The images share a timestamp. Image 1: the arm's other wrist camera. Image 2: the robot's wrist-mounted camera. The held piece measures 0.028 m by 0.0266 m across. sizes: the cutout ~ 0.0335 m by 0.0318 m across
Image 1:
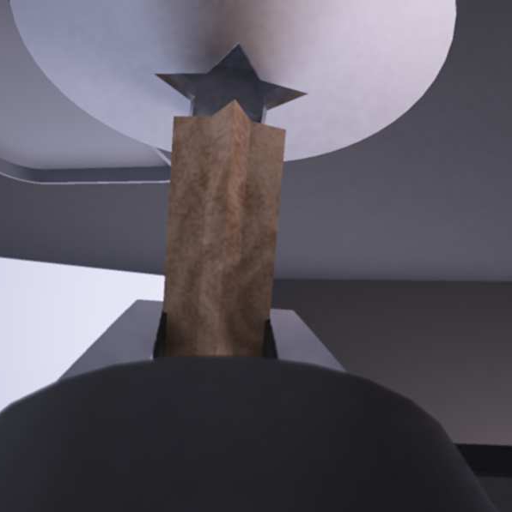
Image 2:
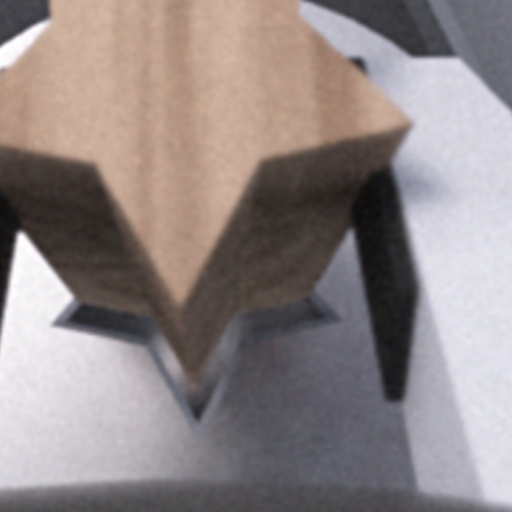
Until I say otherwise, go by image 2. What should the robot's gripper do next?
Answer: It's lined up and straight, so push it straight in.
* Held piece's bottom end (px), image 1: (229, 131)
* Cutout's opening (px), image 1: (230, 98)
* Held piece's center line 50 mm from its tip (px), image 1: (215, 322)
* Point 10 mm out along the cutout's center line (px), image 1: (227, 139)
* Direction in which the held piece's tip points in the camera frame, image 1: [0.07, -0.99, -0.10]
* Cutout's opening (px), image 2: (194, 273)
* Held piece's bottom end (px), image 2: (191, 260)
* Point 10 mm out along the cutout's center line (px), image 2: (193, 260)
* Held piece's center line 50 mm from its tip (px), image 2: (182, 148)
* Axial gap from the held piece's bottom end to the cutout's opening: 8.0 mm
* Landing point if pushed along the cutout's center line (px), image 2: (192, 271)
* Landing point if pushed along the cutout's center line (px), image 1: (231, 99)
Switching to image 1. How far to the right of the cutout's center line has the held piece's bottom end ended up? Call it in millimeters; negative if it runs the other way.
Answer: 0.2
